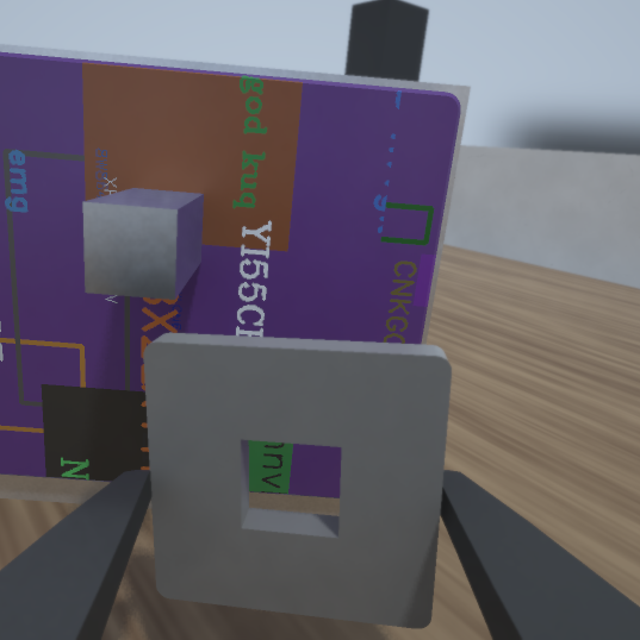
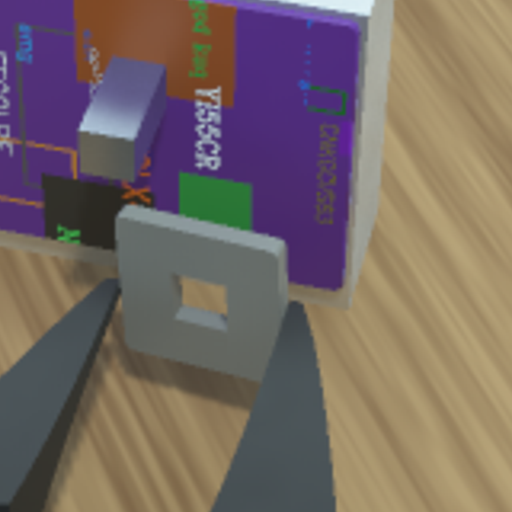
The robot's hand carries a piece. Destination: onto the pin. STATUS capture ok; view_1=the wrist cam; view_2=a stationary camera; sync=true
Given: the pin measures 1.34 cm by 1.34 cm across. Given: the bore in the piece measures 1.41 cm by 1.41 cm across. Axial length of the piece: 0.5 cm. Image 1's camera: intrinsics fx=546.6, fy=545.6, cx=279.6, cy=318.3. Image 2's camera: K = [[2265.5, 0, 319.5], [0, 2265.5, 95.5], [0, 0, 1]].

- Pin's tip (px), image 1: (130, 252)
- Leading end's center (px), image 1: (294, 470)
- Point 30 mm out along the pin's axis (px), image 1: (45, 310)
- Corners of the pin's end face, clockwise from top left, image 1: (82, 201), (177, 209), (175, 299), (85, 292)
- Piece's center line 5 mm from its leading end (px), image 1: (290, 487)
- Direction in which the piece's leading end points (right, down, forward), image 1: [0.15, -0.23, 0.96]
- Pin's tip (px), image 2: (106, 156)
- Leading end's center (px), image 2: (208, 288)
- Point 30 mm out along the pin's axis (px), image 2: (68, 242)
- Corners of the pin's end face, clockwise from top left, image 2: (78, 130), (133, 139), (134, 182), (79, 172)
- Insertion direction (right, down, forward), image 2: [0.21, -0.62, 0.75]
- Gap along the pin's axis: 7.2 mm
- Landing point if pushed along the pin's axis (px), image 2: (215, 267)
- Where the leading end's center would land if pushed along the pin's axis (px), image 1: (293, 445)
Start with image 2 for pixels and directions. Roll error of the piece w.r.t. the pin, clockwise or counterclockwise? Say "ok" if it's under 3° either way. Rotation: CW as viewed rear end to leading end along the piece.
Counterclockwise
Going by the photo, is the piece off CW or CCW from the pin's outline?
It's off 4.7° CCW.
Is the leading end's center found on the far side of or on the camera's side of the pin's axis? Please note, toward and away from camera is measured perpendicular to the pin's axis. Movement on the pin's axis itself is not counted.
Far side
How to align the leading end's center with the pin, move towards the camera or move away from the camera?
Towards
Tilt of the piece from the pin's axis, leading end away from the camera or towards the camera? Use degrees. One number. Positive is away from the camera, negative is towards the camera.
0.6
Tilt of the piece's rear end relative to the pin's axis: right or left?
Left
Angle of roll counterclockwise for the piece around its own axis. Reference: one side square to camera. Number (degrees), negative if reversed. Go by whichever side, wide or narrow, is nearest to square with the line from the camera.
27.5
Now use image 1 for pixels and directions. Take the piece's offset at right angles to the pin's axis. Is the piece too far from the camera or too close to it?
Too far from the camera, by 22.9 mm.
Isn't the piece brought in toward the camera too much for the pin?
No
